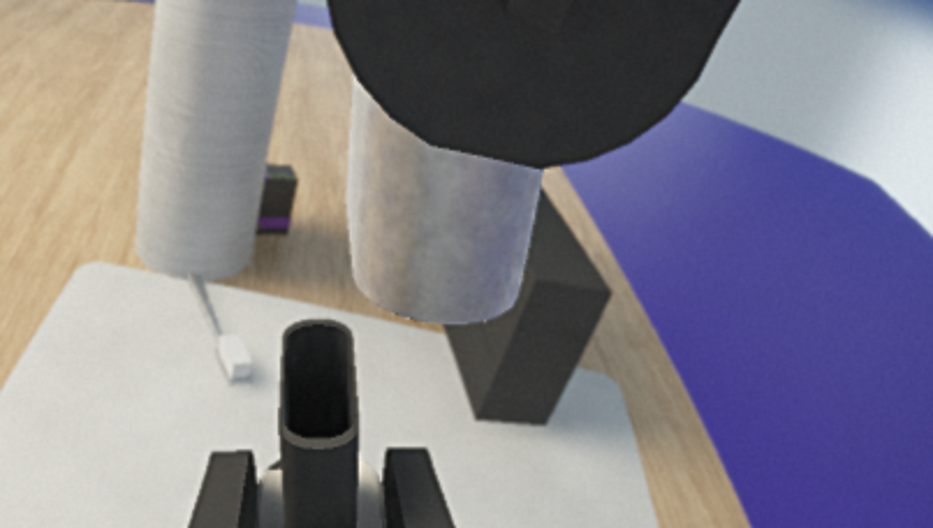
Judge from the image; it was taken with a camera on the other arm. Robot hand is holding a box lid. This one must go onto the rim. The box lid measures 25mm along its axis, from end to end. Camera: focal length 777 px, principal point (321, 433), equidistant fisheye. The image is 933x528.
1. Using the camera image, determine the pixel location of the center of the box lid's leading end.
(425, 240)

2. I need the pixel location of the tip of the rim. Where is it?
(318, 376)

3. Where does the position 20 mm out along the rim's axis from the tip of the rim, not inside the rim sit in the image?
(314, 177)

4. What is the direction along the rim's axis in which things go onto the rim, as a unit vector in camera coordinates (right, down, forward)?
[0.01, 0.74, 0.67]

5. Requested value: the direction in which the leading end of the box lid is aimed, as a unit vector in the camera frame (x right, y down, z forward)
[-0.03, 0.73, 0.68]

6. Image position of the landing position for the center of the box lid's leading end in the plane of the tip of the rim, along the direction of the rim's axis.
(415, 372)

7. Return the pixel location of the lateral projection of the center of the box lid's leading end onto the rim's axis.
(316, 242)

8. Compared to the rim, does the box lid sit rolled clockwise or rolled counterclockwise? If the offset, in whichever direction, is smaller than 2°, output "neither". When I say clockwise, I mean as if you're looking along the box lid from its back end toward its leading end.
neither

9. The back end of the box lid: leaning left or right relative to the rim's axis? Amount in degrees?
Right, 3°

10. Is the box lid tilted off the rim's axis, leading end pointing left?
Yes

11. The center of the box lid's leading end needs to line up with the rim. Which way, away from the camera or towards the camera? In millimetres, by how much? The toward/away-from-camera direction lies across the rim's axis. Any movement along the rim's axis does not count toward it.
Towards, 1.1 mm

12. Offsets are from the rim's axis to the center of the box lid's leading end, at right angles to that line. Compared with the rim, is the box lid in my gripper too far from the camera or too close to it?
It's too far from the camera.

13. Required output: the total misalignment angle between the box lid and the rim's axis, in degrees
3°
